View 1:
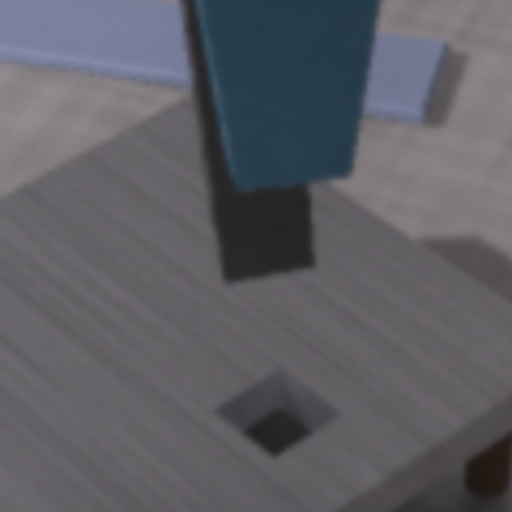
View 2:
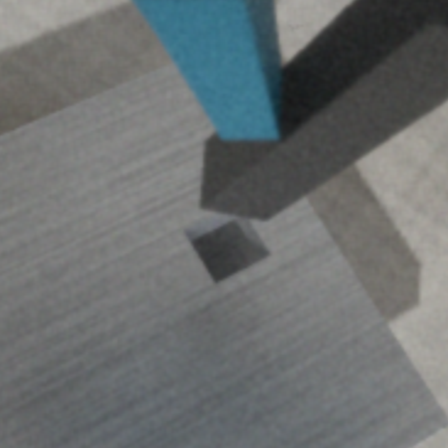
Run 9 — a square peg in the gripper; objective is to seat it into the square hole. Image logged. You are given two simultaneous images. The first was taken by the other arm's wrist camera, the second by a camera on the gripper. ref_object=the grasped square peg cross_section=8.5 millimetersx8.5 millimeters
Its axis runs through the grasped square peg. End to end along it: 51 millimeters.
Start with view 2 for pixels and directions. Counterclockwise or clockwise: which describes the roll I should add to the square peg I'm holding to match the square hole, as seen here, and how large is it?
Counterclockwise, 32°.
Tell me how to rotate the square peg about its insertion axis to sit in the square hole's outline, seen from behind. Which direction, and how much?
Counterclockwise, 32 degrees
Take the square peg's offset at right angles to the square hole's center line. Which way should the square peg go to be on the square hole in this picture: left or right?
right
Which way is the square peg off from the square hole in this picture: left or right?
left
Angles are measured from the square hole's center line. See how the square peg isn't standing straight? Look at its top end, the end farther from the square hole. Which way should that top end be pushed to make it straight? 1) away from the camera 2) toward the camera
1
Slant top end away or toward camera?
away
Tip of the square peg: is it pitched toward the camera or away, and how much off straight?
Away, 4°
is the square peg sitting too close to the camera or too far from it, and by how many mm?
too close to the camera, 1.6 mm
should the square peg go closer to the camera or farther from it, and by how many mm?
farther from the camera, 1.6 mm
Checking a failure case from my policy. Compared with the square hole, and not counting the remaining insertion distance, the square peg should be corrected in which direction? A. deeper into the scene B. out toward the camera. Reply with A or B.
A
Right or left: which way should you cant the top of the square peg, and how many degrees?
Left, 18 degrees
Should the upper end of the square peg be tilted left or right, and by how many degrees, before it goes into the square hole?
Left, 18 degrees
